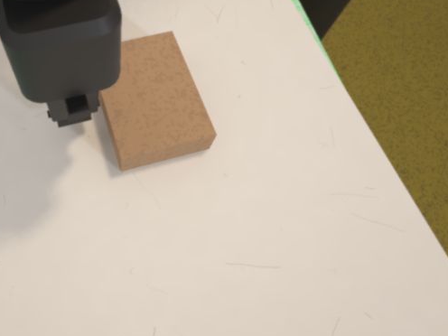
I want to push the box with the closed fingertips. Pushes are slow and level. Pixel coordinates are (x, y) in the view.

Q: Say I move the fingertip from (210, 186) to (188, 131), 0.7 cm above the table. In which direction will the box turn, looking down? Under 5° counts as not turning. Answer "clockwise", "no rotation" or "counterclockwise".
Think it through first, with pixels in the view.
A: In the view, it goes mostly up.
The center of mass is at (147, 98).
The push's line passes right of the center of mass.
Pushing up, right of the center of mass, turns it counterclockwise.
Answer: counterclockwise
